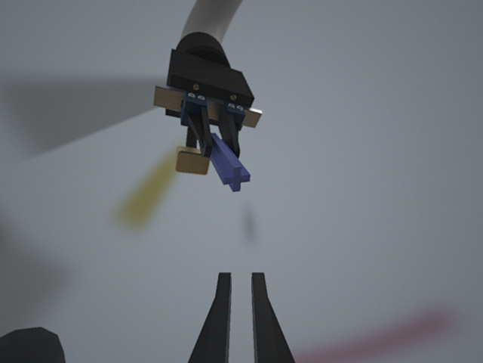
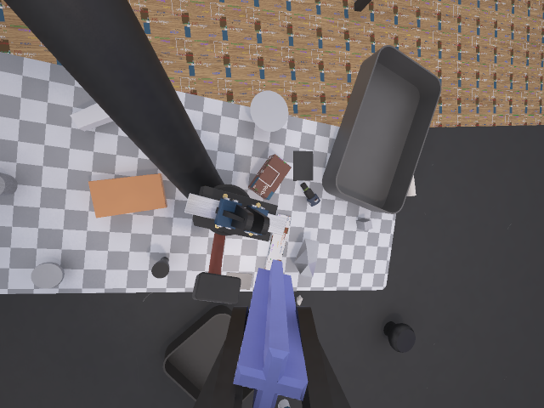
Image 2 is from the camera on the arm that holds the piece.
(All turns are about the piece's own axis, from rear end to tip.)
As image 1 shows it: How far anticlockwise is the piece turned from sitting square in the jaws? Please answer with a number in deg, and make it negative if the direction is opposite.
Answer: 14
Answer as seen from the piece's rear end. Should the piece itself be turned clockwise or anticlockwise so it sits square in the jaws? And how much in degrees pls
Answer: 14° anticlockwise
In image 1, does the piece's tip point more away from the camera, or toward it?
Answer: toward
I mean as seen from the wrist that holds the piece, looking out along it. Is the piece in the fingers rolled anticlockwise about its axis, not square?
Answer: no
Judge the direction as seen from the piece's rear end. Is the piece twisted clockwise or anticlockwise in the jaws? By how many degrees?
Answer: 14° clockwise
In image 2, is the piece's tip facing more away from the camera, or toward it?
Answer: away
